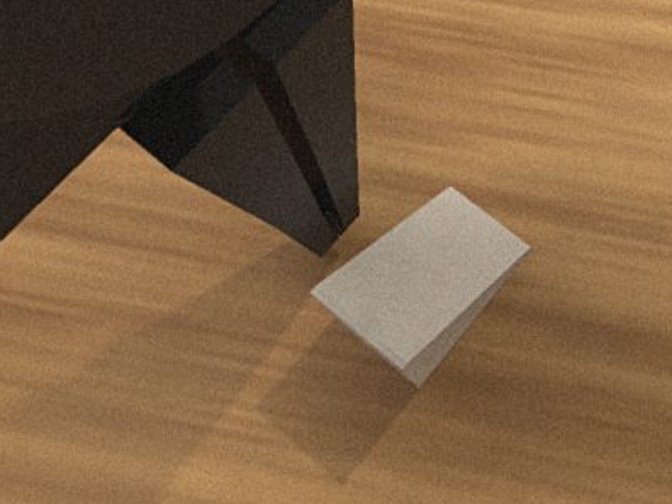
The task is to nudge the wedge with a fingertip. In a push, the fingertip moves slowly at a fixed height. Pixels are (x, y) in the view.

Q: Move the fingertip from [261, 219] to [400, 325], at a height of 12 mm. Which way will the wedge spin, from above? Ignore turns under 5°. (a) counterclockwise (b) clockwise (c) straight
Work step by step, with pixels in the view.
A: In the view, it goes mostly right.
The center of mass is at [414, 294].
The push's line passes below the center of mass.
Pushing right, below the center of mass, turns it counterclockwise.
Answer: a
